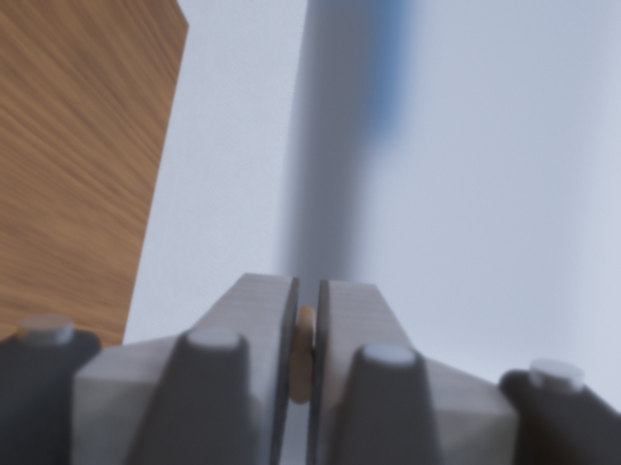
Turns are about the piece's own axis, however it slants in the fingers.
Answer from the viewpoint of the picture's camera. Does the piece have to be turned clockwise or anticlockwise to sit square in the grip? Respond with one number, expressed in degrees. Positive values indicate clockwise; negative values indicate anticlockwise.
4
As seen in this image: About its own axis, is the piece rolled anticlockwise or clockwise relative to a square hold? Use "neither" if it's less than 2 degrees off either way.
anticlockwise
